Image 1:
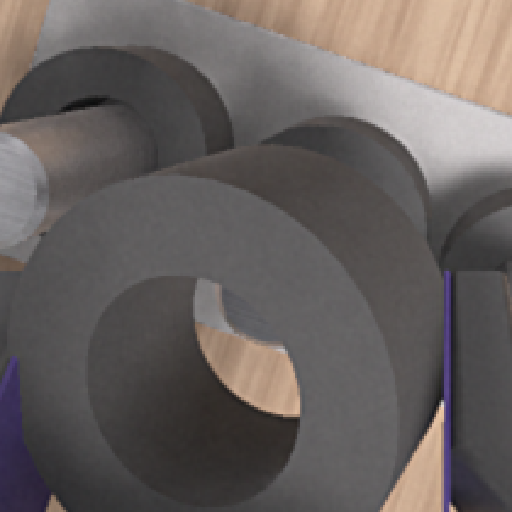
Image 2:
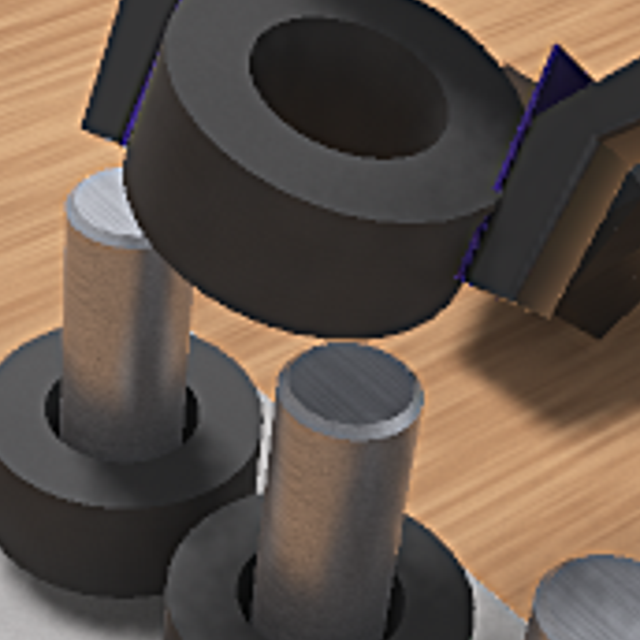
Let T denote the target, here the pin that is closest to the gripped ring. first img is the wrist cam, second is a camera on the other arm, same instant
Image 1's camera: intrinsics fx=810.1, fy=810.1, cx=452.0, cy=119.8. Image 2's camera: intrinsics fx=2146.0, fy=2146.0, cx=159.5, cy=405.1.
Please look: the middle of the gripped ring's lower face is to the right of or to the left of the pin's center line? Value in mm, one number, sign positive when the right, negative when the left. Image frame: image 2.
-9.6
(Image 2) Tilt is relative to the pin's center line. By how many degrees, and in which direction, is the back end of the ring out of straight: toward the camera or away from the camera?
5.0°, toward the camera
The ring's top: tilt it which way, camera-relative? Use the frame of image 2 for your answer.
Away from the camera.
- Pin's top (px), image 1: (272, 291)
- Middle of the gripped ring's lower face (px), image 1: (280, 321)
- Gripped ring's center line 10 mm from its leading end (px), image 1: (239, 353)
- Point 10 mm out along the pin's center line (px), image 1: (256, 313)
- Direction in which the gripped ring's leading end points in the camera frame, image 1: [0.26, -0.12, 0.96]
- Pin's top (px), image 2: (351, 382)
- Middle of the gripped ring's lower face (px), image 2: (297, 207)
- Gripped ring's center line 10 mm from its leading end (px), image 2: (323, 148)
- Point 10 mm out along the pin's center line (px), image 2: (359, 324)
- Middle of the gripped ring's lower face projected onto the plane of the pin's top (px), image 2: (278, 380)
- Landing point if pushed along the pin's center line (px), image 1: (322, 259)
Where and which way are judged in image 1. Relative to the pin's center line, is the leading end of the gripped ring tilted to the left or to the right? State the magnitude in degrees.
Right, 13.9 deg
